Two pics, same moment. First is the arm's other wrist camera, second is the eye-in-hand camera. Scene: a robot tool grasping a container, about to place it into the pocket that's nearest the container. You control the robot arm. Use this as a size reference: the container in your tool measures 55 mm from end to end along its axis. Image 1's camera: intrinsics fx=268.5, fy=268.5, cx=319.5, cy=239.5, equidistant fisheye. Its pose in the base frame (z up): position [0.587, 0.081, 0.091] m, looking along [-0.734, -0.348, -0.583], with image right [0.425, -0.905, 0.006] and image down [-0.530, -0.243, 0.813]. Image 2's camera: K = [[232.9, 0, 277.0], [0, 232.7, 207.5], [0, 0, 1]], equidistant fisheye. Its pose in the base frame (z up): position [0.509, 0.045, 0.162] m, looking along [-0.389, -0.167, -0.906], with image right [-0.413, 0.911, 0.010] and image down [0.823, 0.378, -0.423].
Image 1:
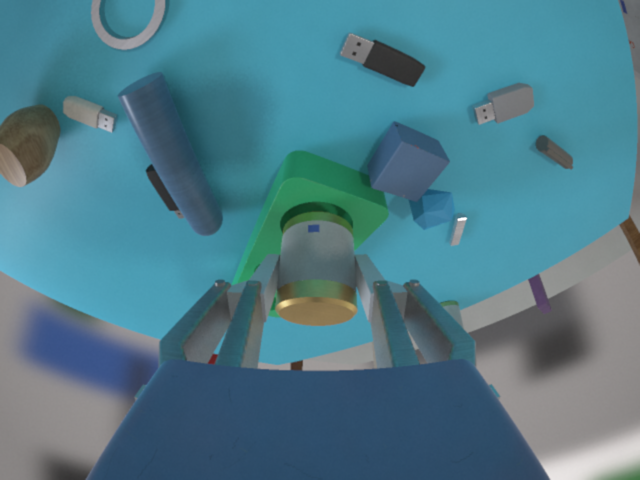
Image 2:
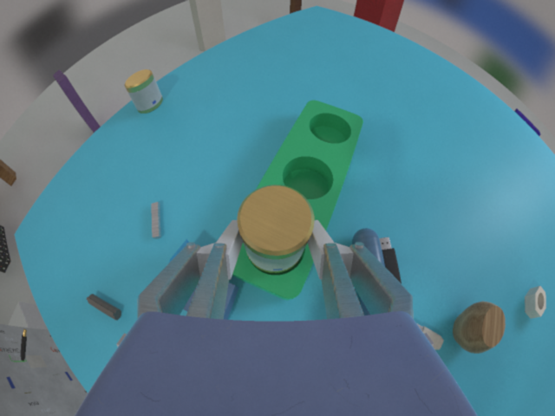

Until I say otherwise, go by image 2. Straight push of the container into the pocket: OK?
Yes. It's lined up and straight, so slide it straight in.
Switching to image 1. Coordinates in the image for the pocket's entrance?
(316, 226)
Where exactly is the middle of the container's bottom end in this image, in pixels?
(318, 231)
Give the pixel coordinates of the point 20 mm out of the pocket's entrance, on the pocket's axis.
(316, 252)
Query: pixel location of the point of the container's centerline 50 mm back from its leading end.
(316, 306)
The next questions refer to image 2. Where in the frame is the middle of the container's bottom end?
(274, 245)
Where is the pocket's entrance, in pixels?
(275, 245)
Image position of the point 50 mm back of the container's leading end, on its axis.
(275, 219)
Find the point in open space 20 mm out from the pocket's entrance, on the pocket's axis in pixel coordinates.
(275, 238)
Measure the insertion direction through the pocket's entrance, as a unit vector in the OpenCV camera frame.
[-0.01, 0.42, 0.91]
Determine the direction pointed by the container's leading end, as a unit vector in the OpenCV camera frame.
[-0.03, 0.44, 0.90]
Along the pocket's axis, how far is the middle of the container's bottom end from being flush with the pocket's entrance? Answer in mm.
5 mm
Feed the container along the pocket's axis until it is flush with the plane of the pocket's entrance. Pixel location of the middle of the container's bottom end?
(274, 247)
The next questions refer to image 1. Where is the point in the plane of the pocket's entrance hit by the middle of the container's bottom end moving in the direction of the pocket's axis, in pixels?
(318, 226)
